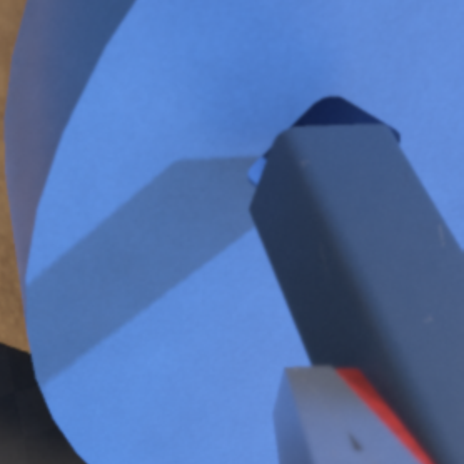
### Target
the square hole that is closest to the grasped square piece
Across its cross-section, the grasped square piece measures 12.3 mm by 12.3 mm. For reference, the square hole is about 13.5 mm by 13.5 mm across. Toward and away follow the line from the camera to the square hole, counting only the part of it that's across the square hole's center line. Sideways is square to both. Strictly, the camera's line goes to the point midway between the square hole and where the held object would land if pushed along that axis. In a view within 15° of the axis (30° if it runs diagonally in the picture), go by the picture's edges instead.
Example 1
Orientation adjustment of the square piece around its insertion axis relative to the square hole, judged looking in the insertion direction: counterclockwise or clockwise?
clockwise

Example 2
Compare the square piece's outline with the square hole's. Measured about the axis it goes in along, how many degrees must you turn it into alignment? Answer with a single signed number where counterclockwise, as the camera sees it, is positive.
-29 degrees

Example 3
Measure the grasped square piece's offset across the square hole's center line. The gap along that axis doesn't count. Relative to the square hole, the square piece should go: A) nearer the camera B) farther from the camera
B

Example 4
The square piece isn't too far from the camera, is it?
No, it isn't.

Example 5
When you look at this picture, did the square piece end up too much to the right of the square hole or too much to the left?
left

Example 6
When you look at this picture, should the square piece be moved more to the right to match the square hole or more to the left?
right

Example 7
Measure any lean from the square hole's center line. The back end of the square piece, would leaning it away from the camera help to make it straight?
No

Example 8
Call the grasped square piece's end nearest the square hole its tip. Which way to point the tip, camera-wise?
Away from the camera.

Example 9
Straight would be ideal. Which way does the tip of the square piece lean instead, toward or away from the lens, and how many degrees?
Toward the lens, 2°
